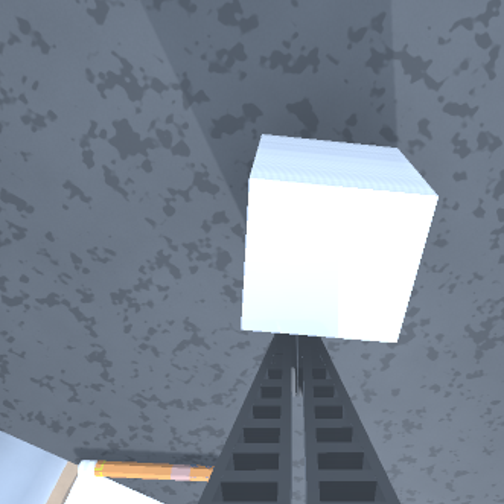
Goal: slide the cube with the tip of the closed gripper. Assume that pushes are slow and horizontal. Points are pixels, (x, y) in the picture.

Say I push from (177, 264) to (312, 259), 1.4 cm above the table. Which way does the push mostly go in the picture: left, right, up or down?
right

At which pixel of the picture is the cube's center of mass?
(325, 232)

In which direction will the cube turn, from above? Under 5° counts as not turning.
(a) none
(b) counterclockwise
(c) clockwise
b
